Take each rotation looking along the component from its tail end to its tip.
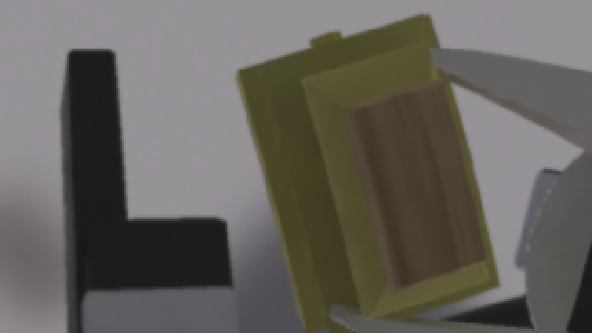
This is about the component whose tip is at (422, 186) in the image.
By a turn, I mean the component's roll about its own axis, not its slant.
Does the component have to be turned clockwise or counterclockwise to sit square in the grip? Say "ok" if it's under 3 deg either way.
counterclockwise
